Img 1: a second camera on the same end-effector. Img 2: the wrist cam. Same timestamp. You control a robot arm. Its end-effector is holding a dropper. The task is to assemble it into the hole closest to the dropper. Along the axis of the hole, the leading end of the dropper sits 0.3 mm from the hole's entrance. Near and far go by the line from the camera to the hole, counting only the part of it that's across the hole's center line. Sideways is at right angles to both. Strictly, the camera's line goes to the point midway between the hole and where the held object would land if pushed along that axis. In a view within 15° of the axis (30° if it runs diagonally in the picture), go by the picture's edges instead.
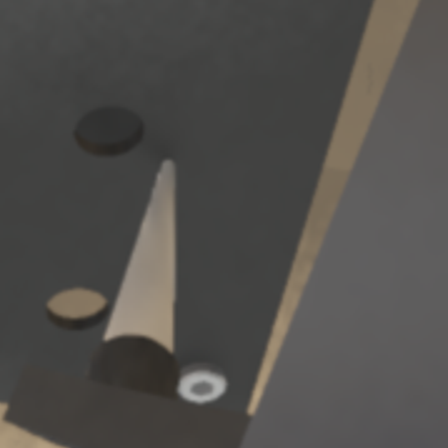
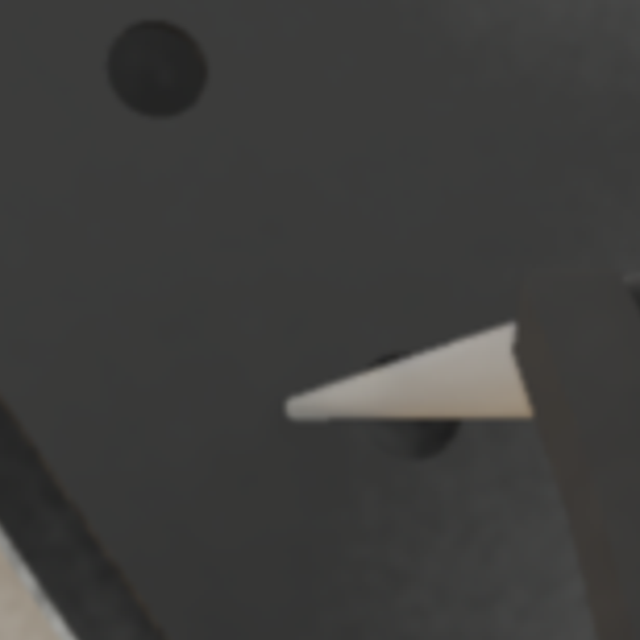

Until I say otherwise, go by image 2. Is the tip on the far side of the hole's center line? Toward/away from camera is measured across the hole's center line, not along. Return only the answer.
no
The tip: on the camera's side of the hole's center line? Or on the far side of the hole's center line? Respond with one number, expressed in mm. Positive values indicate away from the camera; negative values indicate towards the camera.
-5.7
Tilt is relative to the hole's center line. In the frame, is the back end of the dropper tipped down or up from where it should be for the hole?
down
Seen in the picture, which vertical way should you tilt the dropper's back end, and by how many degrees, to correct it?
Up, 10°
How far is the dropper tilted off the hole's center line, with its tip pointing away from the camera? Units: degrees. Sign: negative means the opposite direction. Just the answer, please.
-14
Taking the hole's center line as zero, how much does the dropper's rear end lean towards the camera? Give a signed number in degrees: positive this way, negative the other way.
-14
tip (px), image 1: [168, 165]
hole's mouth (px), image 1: [109, 131]
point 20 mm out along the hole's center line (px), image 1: [131, 310]
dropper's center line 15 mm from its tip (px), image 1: [152, 263]
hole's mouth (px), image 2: [409, 406]
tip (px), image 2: [294, 408]
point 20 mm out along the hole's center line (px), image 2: [511, 349]
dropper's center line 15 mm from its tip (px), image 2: [443, 383]
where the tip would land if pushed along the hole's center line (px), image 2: [293, 409]
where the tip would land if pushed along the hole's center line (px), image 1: [168, 162]
